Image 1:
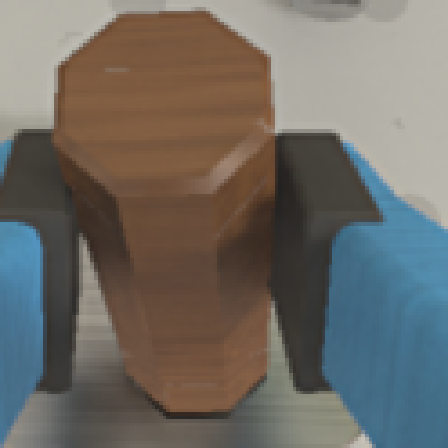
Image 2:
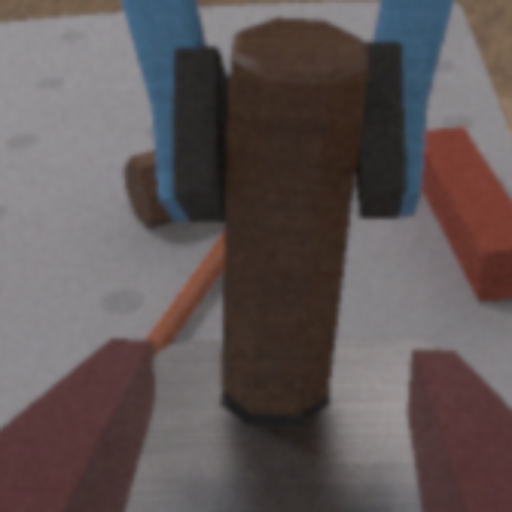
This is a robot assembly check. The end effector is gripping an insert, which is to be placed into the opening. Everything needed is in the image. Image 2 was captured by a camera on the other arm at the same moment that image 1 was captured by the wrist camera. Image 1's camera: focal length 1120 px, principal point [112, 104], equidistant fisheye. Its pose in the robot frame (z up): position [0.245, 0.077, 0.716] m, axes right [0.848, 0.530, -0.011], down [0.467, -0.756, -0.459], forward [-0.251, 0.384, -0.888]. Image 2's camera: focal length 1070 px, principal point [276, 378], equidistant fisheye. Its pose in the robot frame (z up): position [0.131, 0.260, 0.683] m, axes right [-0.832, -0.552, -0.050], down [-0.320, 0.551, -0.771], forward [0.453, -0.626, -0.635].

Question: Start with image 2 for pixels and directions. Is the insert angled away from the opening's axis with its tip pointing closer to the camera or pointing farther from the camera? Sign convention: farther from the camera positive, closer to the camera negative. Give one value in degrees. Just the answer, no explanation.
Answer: +5

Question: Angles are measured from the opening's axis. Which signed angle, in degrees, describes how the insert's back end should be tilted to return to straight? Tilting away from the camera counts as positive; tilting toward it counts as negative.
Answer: +5°

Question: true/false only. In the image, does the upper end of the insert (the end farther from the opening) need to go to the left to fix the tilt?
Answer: true
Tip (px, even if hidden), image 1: [198, 348]
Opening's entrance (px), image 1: [197, 350]
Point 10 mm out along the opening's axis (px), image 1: [200, 334]
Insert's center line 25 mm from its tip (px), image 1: [189, 289]
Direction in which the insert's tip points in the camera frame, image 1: [0.11, 0.53, 0.84]
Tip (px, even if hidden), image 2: [275, 379]
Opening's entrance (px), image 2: [276, 389]
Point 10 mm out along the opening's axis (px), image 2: [273, 352]
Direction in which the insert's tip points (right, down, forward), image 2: [-0.05, 0.71, 0.70]
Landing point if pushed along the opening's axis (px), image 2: [276, 389]
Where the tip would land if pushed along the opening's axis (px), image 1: [197, 352]
